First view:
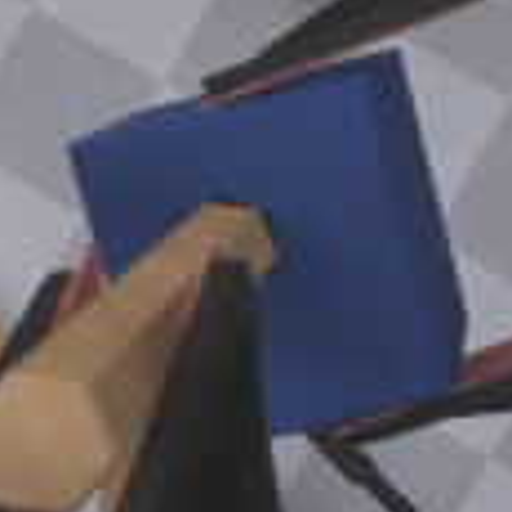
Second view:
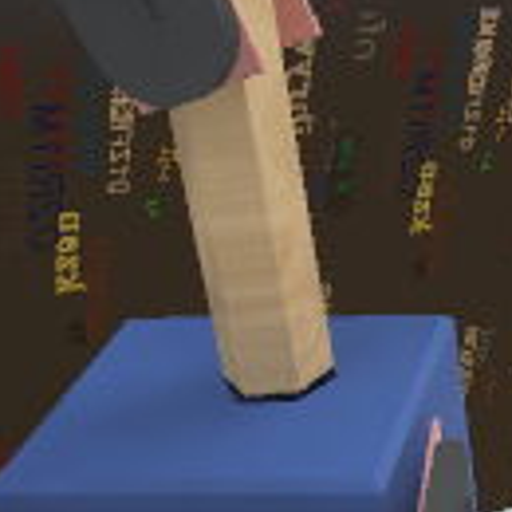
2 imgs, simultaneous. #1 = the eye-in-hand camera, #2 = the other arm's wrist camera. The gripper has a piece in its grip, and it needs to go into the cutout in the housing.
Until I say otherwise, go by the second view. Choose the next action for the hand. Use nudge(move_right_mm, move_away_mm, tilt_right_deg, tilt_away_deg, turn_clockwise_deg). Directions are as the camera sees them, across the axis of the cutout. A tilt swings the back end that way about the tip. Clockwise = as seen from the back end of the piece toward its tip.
nudge(0.0, 0.0, 0, 0, 8)
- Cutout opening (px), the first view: [229, 248]
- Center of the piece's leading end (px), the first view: [229, 248]
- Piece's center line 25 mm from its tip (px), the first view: [186, 293]
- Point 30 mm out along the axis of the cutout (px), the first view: [176, 303]
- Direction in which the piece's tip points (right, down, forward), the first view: [-0.01, -0.17, 0.99]
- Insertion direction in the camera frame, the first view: [-0.01, -0.17, 0.99]
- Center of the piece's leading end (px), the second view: [279, 372]
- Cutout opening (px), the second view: [280, 376]
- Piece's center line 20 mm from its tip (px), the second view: [248, 207]
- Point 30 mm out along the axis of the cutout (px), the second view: [232, 121]
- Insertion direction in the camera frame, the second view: [0.06, 0.87, 0.49]
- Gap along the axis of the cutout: 0.6 mm
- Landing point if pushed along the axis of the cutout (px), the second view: [280, 377]
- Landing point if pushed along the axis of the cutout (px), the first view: [230, 247]
